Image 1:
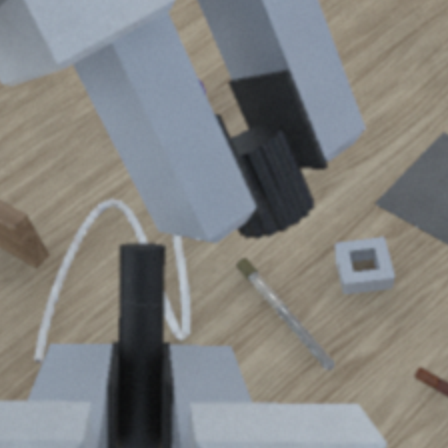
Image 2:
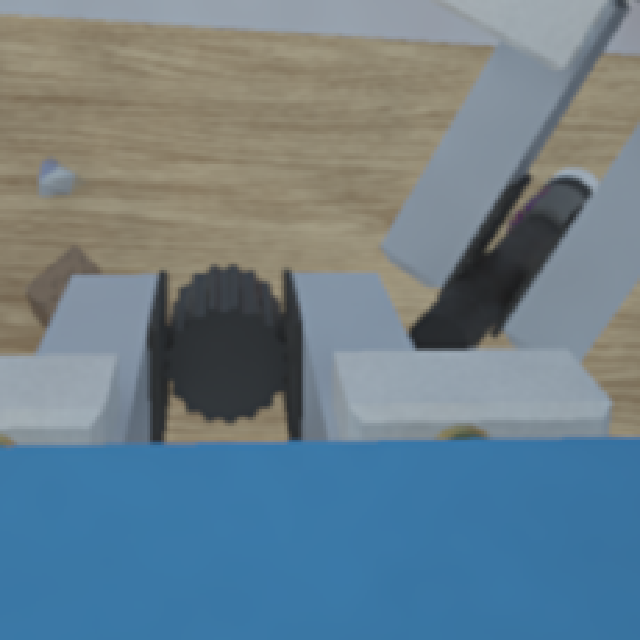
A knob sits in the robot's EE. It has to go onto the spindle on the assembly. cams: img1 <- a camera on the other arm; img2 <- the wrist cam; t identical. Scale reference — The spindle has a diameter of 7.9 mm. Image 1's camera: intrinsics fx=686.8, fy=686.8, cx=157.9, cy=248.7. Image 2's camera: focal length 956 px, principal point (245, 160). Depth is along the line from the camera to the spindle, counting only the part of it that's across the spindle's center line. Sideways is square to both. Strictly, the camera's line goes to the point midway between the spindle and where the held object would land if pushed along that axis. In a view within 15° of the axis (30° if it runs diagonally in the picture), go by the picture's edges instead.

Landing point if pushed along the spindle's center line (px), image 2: (240, 308)
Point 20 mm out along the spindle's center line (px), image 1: (144, 126)
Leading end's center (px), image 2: (226, 316)
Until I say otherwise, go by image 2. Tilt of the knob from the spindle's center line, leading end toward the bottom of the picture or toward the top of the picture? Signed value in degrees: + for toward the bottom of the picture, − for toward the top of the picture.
-21.4
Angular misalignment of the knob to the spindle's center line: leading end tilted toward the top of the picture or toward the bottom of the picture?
Up
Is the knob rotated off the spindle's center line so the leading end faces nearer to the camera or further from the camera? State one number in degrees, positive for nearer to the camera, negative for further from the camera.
-21.3
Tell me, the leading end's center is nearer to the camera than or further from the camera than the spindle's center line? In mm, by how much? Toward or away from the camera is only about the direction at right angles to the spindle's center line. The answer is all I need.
Further, 20.3 mm
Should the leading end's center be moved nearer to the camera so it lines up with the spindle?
Yes
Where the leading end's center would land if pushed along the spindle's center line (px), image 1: (275, 237)
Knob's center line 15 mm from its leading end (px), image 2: (227, 363)
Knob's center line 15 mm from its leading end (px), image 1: (245, 146)
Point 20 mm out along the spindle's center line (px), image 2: (380, 406)
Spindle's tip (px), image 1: (142, 246)
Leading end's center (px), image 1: (276, 217)
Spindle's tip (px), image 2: (437, 344)
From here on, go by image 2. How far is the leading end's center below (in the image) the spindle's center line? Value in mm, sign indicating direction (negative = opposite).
-19.6
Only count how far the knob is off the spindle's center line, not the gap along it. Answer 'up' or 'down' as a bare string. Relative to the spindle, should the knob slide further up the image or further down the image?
down
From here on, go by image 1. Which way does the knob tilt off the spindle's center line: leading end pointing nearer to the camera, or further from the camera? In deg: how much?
Further, 15.9°
